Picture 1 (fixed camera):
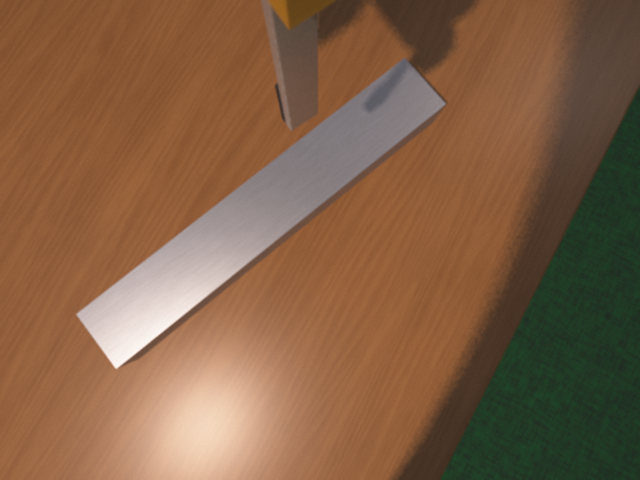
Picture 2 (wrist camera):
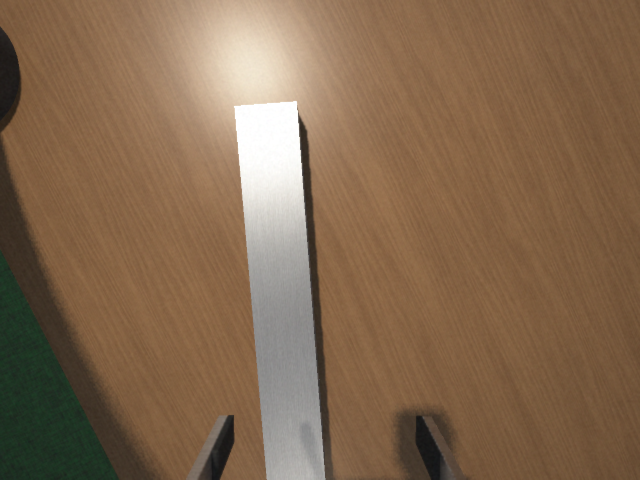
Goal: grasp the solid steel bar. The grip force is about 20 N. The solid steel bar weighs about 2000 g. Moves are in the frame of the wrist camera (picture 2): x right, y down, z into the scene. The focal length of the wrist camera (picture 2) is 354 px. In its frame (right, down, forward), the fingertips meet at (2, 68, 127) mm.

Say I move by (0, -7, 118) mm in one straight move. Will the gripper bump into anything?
Yes.

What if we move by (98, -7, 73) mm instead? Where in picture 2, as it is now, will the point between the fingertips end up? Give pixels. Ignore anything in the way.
(496, 346)

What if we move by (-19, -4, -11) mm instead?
(266, 435)

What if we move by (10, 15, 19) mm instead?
(348, 440)
